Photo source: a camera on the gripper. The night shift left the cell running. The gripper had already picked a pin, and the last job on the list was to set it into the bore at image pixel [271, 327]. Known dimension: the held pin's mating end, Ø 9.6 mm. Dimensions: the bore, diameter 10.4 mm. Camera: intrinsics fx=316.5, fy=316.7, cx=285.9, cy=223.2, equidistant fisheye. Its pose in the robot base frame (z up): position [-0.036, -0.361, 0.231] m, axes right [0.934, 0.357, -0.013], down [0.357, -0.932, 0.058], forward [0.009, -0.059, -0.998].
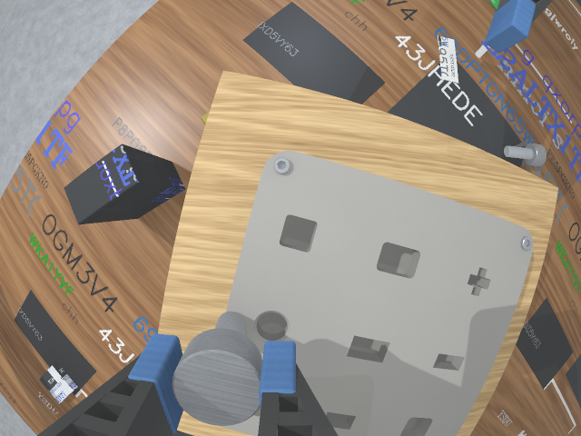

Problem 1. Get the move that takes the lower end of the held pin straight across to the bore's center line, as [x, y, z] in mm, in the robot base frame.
[12.8, 3.8, 0.0]

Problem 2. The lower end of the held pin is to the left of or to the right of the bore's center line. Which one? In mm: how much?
left, 13.0 mm

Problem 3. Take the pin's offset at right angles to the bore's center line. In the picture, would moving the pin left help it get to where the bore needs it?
No

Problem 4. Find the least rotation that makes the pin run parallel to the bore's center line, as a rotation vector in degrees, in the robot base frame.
[4, -5, 0]

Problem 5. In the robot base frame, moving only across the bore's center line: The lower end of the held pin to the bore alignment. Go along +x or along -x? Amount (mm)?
+x, 12.8 mm

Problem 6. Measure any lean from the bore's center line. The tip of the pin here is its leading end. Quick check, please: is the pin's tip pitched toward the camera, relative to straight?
No

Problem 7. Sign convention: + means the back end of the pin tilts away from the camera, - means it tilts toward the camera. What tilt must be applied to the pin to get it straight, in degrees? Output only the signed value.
+3.3

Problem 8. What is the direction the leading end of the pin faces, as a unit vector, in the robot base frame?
[-0.09, -0.06, -0.99]

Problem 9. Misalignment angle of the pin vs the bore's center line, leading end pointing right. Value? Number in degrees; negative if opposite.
-5.2

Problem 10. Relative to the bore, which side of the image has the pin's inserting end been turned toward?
Left
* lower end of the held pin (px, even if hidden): (231, 324)
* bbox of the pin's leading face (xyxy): [218, 312, 244, 336]

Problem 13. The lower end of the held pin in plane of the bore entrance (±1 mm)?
yes
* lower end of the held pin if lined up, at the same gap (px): (271, 328)
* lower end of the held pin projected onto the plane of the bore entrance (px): (231, 323)
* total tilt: 6.1°
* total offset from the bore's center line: 13.3 mm
